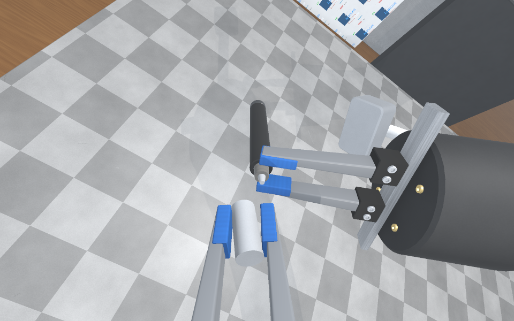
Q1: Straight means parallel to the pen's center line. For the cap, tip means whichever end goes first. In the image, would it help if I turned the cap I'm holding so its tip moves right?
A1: Yes

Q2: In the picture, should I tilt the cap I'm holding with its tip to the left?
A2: No

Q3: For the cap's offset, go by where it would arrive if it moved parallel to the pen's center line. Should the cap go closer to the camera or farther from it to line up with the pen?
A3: Closer

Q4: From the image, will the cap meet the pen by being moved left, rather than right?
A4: No

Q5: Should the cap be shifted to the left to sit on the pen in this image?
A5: No

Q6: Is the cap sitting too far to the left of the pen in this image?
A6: Yes
